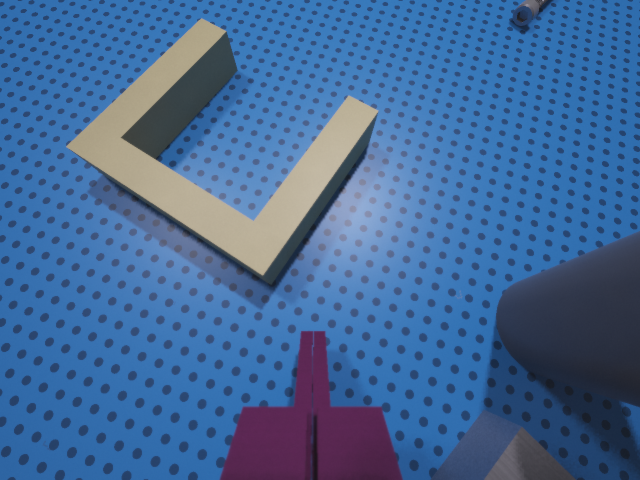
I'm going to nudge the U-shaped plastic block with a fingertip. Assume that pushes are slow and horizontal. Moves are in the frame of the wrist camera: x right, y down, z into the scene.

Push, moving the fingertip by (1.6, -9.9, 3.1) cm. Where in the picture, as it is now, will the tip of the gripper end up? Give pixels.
(346, 132)

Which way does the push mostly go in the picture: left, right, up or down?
up

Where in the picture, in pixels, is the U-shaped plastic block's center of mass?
(220, 160)

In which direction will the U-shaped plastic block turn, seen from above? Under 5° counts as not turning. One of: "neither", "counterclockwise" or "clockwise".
counterclockwise
